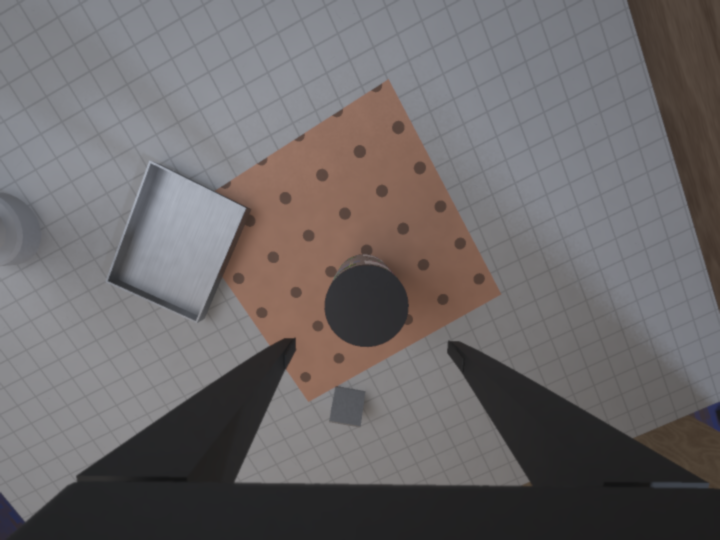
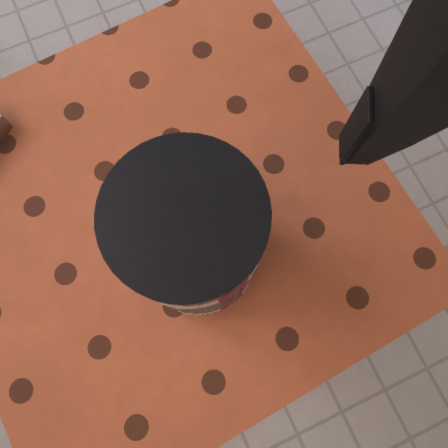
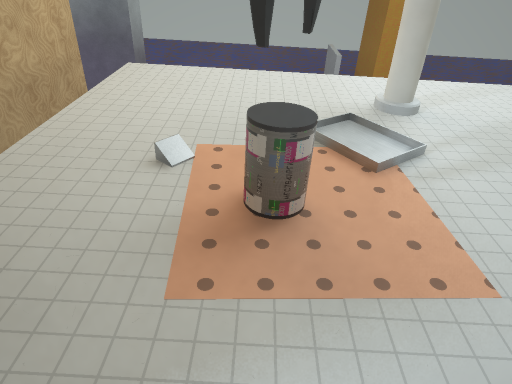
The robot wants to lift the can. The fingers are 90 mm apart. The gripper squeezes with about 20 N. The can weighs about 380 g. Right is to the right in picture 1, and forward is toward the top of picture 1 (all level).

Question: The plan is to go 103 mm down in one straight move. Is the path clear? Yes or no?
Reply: Yes
